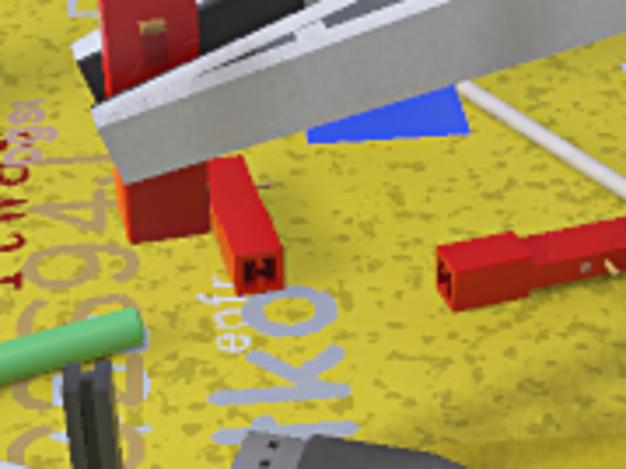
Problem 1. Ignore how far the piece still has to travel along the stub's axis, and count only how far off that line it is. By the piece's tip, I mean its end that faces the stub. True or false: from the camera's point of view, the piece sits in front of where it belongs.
True
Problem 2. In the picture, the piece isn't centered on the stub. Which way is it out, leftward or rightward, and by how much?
Rightward, 12 mm
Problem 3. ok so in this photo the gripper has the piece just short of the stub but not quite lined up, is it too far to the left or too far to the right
too far to the right
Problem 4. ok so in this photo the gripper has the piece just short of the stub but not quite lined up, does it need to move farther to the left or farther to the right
farther to the left
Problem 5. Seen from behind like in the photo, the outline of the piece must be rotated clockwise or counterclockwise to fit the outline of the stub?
clockwise
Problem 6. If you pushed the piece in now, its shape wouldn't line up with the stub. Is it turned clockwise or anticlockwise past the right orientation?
It's turned anticlockwise past it.
